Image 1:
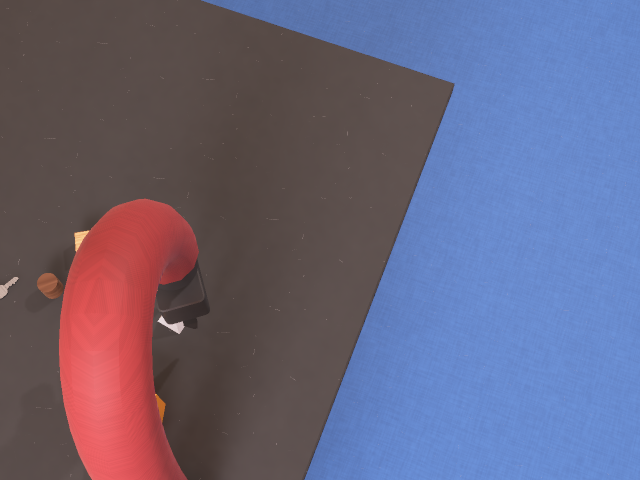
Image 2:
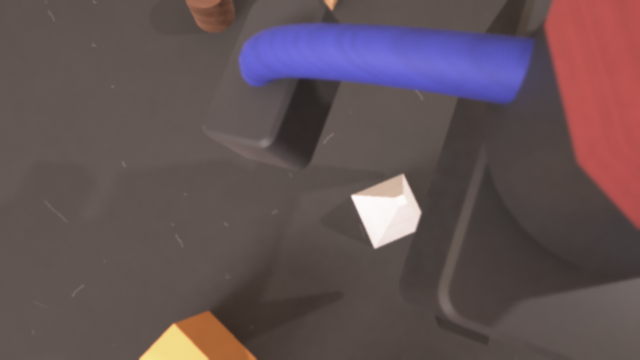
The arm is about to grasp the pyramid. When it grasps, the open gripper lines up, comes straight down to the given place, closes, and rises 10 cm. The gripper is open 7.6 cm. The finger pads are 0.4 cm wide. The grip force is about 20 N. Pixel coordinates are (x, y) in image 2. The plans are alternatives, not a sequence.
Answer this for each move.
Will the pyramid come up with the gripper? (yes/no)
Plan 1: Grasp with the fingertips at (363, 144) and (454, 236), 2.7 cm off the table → no
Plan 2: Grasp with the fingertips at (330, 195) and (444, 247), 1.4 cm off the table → no
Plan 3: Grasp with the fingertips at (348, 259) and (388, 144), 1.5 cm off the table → no
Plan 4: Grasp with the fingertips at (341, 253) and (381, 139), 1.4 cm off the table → no
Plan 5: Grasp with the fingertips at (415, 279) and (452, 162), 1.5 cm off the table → no
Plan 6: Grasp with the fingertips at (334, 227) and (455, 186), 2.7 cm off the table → yes
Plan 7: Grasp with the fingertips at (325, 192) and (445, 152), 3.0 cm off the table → no
